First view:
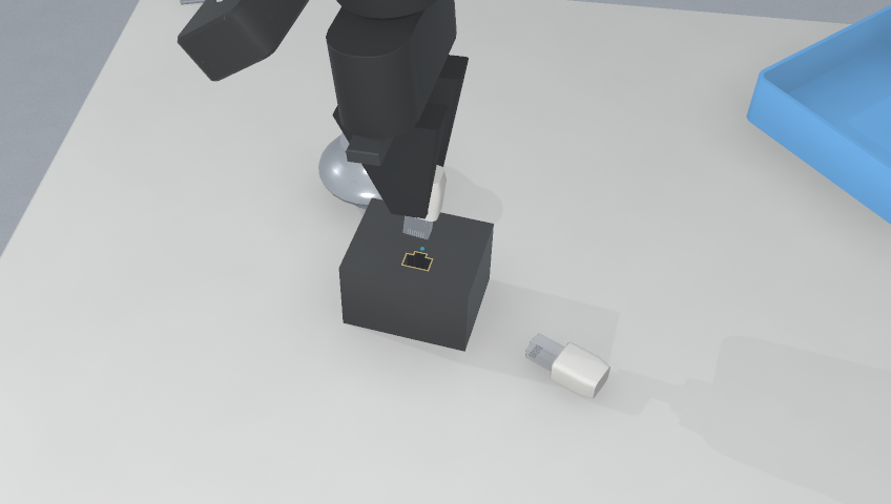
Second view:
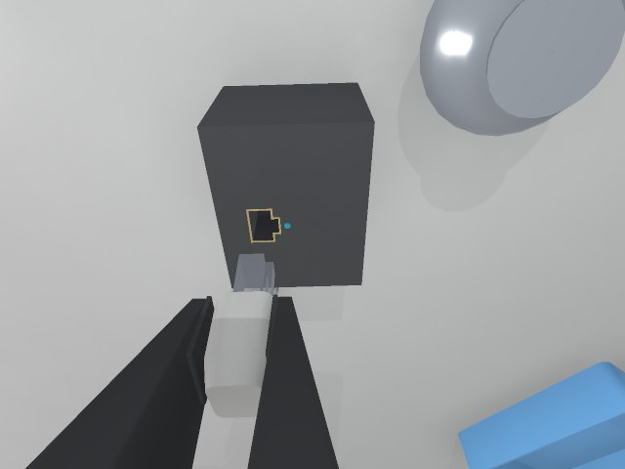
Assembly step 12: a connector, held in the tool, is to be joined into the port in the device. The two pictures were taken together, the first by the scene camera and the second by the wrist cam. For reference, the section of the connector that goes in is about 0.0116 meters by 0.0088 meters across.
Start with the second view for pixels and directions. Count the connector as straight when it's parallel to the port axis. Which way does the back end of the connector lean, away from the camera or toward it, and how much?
Away from the camera, 4.8 degrees.
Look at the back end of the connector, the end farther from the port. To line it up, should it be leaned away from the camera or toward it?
Toward it
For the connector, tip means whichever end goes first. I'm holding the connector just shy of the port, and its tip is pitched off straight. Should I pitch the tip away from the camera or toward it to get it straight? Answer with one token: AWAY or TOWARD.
AWAY
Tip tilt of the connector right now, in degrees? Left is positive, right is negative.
+1.8°
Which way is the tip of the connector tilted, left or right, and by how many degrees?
Left, 1.8 degrees
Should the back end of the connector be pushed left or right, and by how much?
Left, 1.8°
